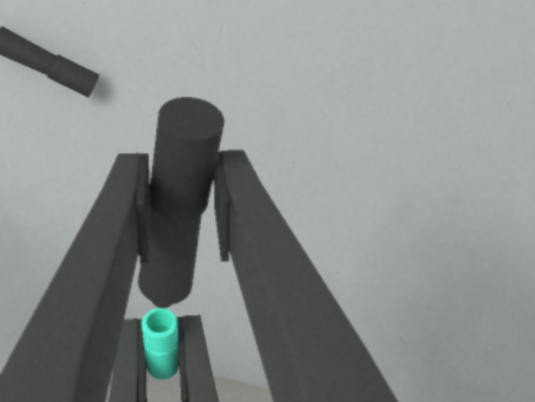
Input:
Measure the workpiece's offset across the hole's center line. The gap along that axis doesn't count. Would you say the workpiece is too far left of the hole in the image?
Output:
No

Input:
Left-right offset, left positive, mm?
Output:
-1.3 mm

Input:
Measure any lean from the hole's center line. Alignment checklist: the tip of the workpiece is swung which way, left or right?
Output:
left

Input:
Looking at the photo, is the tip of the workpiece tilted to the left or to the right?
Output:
To the left.
